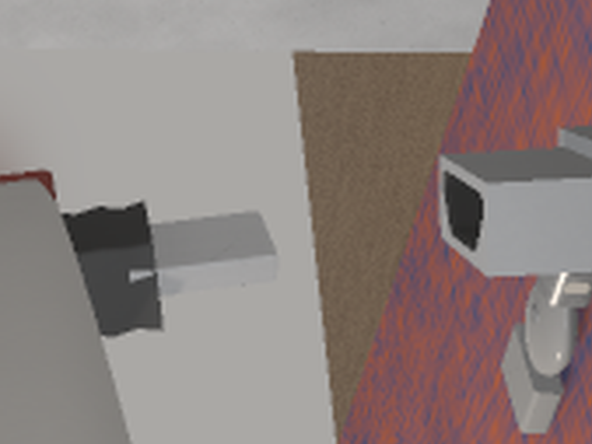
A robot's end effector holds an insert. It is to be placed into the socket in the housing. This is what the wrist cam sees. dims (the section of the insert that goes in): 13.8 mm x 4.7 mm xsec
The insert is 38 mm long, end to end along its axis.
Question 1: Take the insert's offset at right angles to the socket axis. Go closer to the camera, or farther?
Closer.
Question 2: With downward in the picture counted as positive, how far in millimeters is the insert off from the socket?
+2.9 mm
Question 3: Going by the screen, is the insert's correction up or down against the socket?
The correction is up on the screen.
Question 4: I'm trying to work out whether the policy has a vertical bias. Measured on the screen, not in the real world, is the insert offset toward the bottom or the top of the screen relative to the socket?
Bottom
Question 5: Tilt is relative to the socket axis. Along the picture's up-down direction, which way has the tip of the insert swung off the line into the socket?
Upward
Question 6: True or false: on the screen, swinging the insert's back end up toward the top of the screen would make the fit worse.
False
